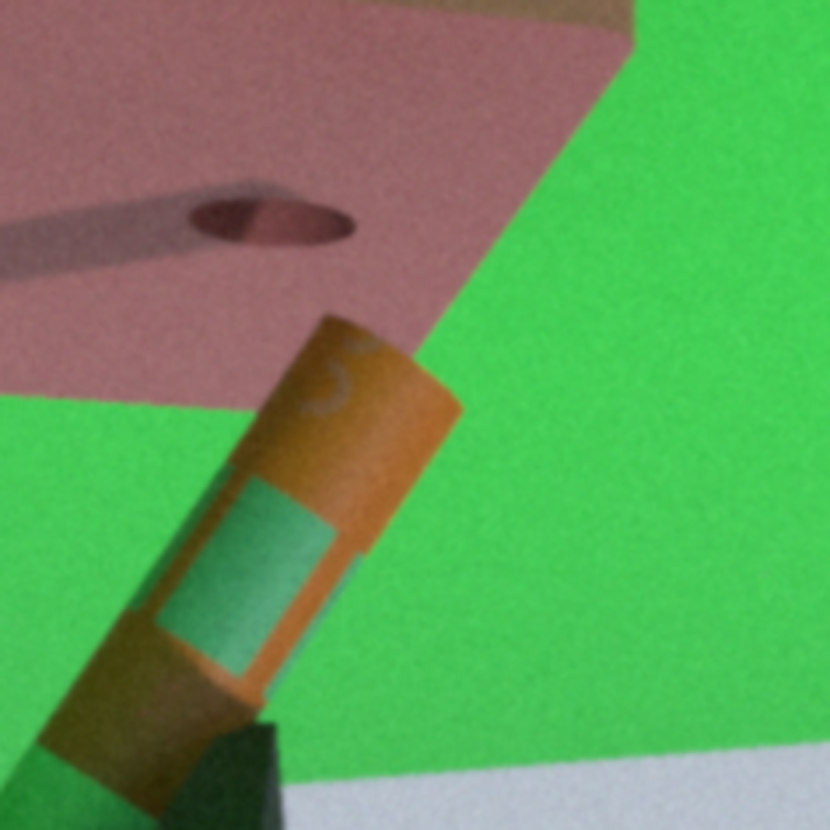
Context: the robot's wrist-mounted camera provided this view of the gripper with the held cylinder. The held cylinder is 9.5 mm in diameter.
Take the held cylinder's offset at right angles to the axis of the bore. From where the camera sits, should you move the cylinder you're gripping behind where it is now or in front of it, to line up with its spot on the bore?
Behind

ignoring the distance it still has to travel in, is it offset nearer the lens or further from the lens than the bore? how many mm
nearer the lens, 13 mm

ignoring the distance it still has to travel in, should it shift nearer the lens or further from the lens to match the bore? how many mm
further from the lens, 13 mm

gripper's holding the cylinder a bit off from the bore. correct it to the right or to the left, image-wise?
to the left

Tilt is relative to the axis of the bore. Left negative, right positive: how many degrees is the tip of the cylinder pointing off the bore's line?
33°
